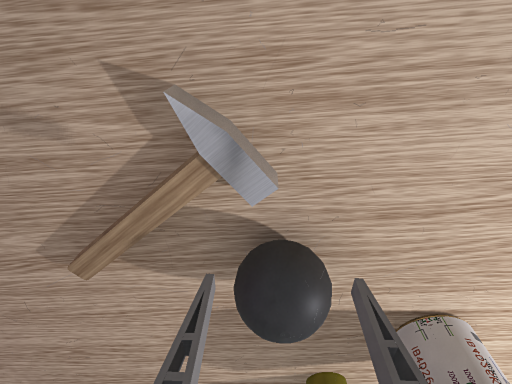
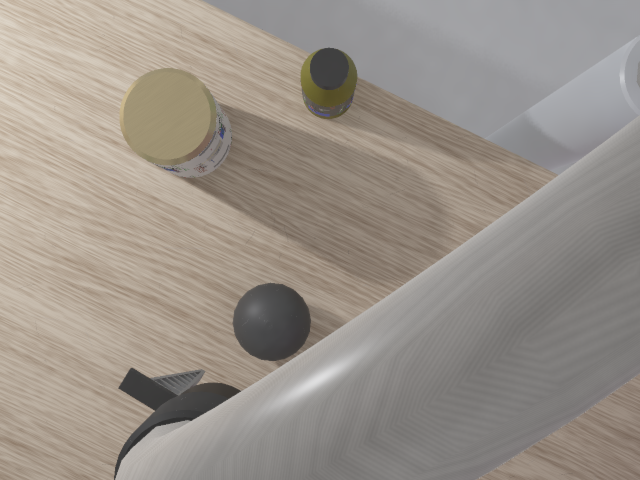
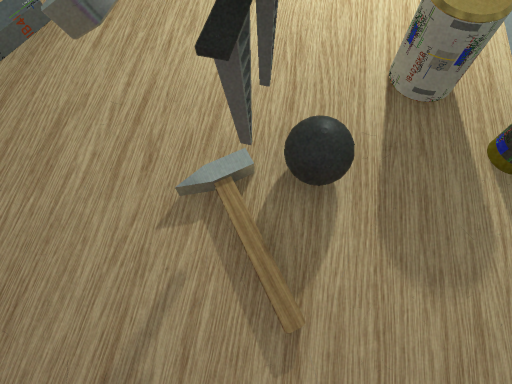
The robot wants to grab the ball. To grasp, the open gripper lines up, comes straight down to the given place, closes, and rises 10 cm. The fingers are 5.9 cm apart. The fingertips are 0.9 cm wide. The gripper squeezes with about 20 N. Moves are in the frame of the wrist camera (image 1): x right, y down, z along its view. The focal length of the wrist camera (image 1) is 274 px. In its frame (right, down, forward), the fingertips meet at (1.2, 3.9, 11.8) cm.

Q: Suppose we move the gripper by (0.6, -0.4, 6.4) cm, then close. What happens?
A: A finger catches its edge, and pushes it aside.
